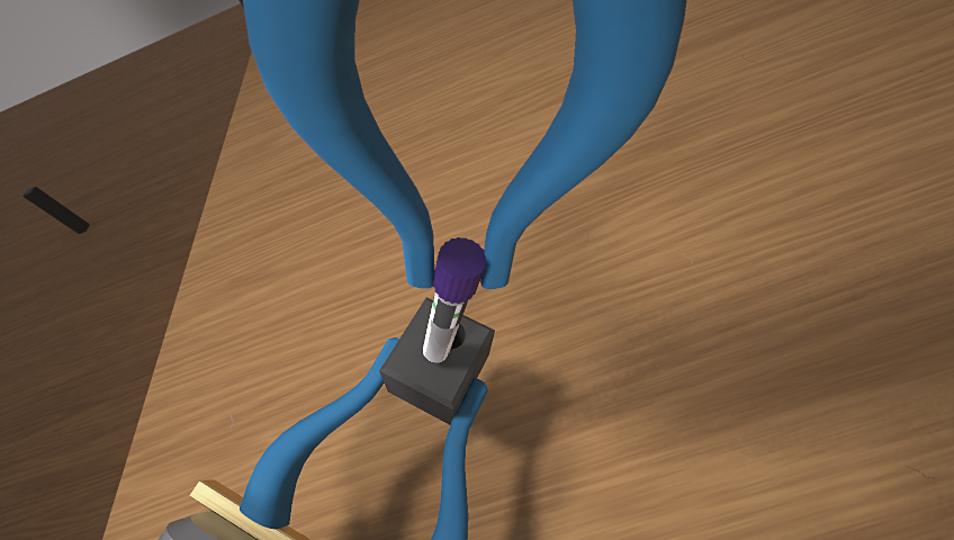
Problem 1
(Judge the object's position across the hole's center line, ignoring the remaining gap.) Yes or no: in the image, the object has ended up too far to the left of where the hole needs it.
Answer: Yes
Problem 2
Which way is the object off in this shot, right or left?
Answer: It's off to the left.
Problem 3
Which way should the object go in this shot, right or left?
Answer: It should go right.
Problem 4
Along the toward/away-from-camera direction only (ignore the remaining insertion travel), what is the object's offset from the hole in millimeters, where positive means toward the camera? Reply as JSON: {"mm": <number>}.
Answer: {"mm": 8.2}
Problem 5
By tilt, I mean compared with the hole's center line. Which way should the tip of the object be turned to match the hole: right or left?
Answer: Right
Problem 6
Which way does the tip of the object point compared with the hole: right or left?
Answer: Left
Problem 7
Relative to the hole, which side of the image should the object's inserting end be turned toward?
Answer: Right
